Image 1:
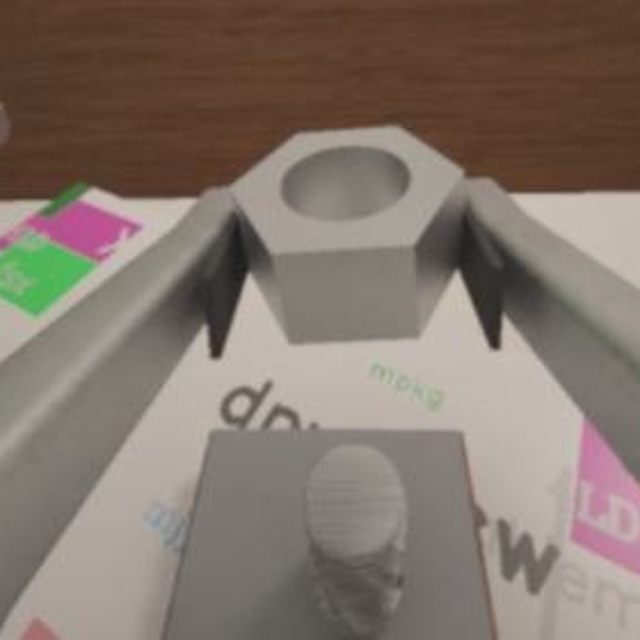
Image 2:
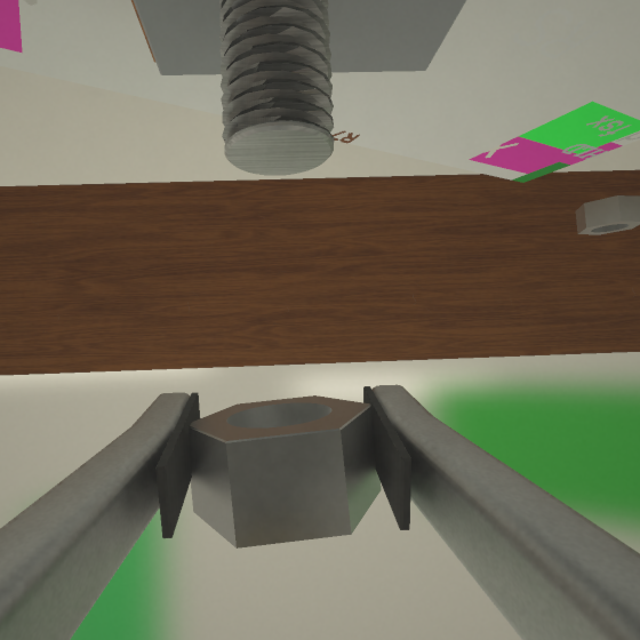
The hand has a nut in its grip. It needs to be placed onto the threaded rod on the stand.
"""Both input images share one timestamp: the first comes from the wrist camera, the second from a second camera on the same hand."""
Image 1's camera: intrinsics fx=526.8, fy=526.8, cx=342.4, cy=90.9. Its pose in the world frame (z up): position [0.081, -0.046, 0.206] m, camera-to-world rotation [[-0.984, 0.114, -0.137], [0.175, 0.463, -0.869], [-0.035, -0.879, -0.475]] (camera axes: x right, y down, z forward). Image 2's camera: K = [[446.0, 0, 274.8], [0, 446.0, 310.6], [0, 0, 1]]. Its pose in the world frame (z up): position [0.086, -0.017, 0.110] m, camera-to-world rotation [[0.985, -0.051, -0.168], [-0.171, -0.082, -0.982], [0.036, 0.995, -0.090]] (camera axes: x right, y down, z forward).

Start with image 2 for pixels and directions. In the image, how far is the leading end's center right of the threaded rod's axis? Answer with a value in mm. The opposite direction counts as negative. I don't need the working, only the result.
-2.2

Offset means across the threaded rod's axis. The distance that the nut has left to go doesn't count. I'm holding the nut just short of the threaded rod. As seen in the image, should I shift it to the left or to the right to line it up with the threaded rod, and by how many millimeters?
To the right, 2.2 mm

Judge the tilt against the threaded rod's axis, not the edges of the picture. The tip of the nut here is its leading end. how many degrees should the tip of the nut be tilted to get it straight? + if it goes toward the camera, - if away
-4°

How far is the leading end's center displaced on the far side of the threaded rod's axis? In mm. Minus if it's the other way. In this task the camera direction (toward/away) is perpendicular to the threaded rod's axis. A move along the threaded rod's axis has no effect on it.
15.9

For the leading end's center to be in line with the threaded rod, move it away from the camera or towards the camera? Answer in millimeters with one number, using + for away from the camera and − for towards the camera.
-15.9
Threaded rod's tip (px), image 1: (354, 494)
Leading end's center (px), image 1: (355, 263)
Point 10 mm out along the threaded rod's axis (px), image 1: (352, 471)
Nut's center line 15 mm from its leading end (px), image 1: (347, 202)
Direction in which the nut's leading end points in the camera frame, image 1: [0.10, 0.91, 0.41]
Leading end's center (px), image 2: (279, 414)
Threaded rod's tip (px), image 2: (279, 155)
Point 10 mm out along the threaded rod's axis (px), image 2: (280, 201)
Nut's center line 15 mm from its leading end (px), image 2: (285, 477)
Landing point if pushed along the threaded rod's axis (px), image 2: (270, 183)
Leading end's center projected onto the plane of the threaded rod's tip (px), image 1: (360, 422)

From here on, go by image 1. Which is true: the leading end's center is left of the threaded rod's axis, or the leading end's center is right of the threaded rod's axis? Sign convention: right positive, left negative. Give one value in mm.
2.2
